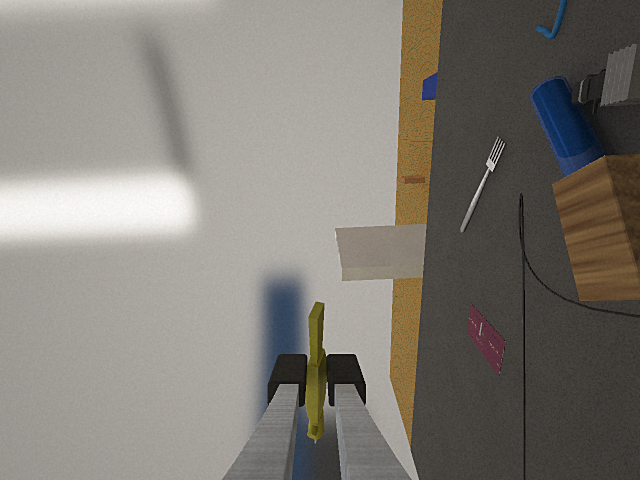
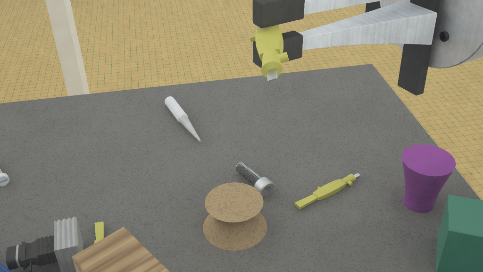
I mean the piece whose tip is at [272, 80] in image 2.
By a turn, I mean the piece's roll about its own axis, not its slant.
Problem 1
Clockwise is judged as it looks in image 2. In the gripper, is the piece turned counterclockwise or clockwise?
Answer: Counterclockwise
